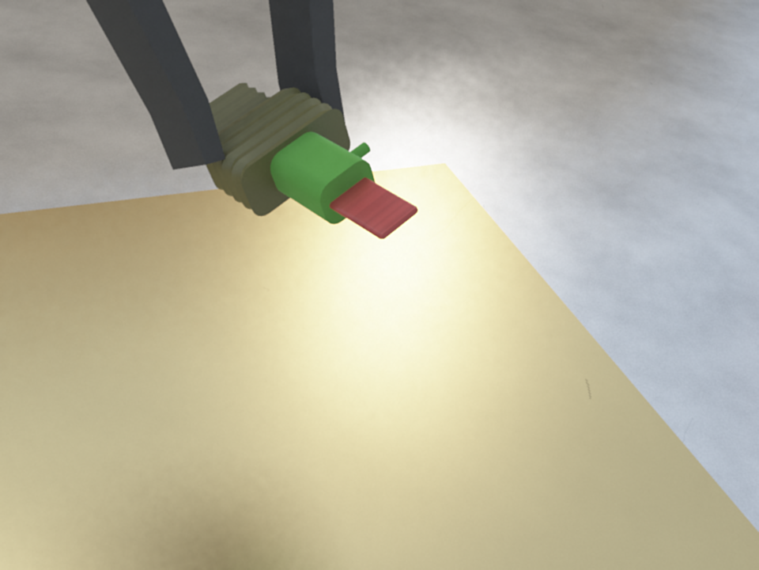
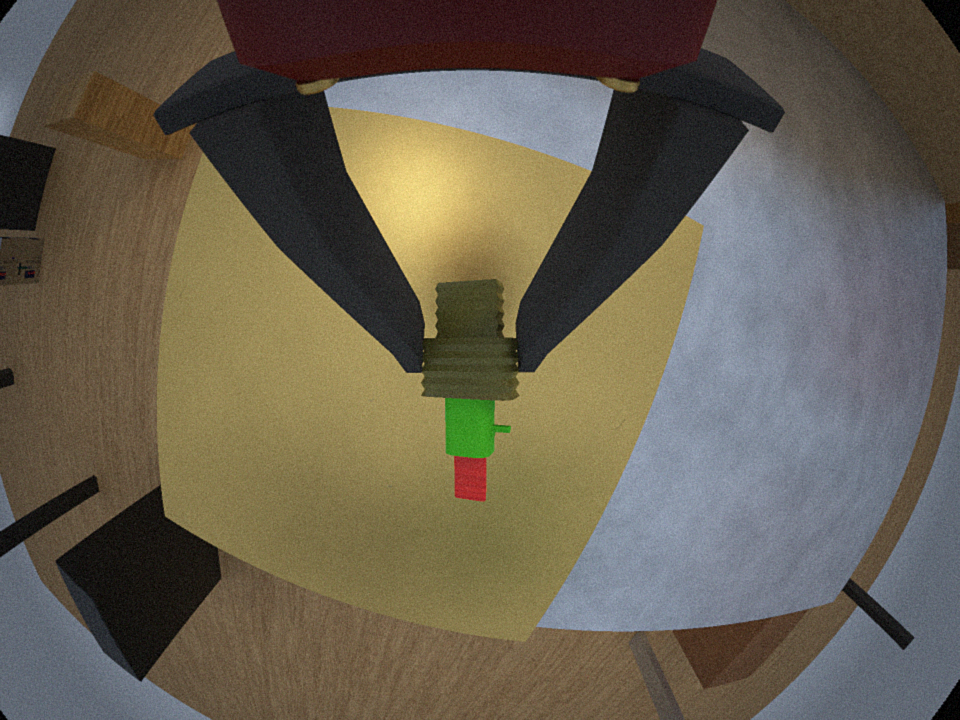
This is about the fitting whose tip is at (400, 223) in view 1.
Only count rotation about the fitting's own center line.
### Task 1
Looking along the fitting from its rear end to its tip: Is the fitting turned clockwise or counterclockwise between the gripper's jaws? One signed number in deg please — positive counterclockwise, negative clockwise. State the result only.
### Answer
-20
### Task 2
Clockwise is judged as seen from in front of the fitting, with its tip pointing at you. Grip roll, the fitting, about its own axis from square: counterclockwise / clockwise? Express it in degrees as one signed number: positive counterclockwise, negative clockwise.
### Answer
20
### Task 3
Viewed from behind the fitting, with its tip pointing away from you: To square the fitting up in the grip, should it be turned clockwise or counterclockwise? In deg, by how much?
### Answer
counterclockwise, 20 degrees
